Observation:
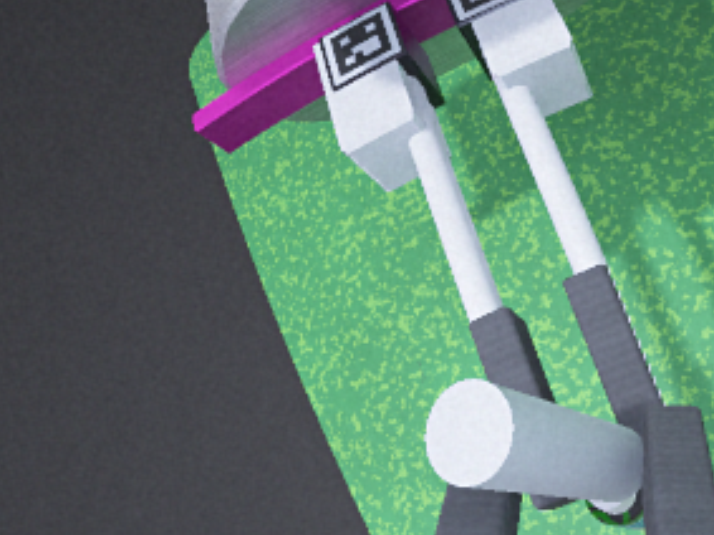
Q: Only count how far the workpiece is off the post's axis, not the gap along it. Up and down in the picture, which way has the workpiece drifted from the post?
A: Up
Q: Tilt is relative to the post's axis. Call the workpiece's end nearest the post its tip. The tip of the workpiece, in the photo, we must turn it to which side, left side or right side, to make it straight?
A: left
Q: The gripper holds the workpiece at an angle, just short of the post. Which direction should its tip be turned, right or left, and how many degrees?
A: Left, 15 degrees
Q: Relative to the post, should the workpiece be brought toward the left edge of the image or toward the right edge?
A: It should be brought toward the left edge.
